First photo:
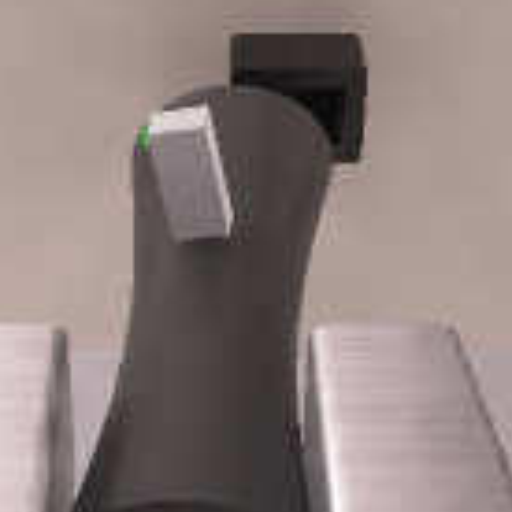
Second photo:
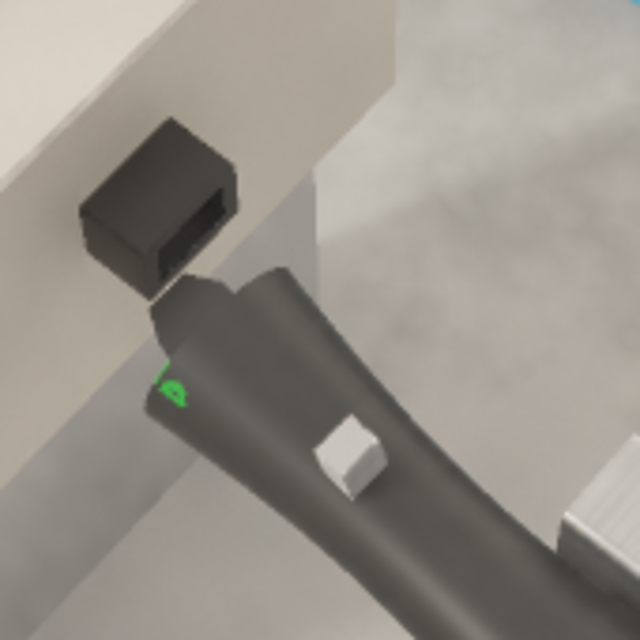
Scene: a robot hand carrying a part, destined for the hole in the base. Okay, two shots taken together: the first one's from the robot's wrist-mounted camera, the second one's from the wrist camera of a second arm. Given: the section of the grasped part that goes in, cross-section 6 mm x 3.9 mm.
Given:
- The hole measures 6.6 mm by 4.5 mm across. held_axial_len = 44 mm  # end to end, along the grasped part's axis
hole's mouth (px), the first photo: (298, 116)
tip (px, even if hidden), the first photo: (235, 129)
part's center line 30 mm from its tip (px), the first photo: (204, 403)
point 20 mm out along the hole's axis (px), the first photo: (315, 263)
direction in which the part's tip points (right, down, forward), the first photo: [0.08, -0.68, 0.73]
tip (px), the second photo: (168, 294)
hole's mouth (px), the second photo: (191, 233)
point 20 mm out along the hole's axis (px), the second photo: (413, 404)
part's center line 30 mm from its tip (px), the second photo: (482, 595)
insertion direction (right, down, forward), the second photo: [-0.77, -0.58, 0.27]
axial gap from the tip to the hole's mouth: 1.9 mm
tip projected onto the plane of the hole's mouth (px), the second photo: (148, 278)
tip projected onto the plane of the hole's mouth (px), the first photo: (235, 117)
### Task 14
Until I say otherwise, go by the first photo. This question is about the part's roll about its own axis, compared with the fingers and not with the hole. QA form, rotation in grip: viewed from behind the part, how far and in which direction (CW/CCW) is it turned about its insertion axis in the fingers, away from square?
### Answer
12.0° CCW
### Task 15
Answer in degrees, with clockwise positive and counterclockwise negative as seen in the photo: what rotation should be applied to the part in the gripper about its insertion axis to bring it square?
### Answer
+12.0°
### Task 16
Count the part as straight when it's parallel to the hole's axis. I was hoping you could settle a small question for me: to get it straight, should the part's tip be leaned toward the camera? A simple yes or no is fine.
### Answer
No
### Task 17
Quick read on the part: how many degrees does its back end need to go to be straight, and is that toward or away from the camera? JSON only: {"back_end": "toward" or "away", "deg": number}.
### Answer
{"back_end": "toward", "deg": 3.3}
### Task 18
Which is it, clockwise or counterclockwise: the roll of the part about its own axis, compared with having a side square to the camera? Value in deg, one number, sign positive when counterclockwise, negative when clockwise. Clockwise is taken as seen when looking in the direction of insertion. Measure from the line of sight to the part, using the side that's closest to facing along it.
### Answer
16.4
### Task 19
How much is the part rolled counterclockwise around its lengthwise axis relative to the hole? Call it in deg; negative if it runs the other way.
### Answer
11.8
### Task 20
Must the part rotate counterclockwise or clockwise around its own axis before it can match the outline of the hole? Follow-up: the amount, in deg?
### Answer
clockwise, 11.8 deg
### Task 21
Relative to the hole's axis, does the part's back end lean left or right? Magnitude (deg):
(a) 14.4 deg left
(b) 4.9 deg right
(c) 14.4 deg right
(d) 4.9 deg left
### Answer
d
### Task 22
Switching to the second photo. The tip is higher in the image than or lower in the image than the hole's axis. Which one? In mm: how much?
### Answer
lower, 4.3 mm
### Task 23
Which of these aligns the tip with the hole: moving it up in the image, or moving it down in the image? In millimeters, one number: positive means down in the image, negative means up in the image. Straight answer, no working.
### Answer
-4.3
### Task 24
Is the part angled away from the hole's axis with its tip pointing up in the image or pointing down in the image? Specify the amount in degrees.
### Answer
up, 5.5 deg
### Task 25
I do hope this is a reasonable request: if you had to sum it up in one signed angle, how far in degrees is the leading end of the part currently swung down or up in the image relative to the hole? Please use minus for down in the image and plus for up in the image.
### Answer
+5.5°
